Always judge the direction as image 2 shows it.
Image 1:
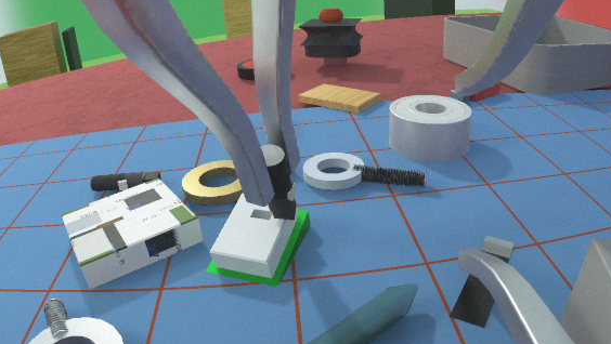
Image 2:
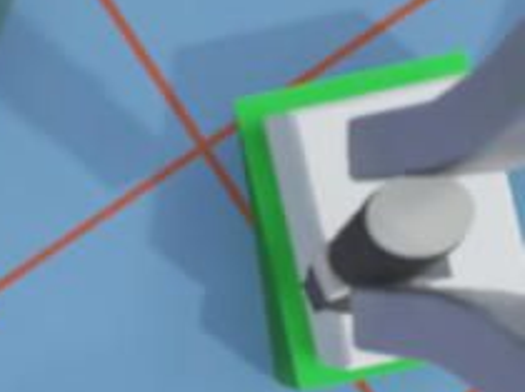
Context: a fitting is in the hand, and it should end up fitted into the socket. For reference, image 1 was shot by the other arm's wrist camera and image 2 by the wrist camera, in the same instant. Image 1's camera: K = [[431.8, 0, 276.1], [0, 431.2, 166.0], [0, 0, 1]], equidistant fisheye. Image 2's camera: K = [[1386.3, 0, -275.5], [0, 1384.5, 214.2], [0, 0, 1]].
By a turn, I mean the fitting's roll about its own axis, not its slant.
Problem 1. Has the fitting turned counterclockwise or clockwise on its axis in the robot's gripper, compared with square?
Counterclockwise
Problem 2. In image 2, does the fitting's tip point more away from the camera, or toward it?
Away
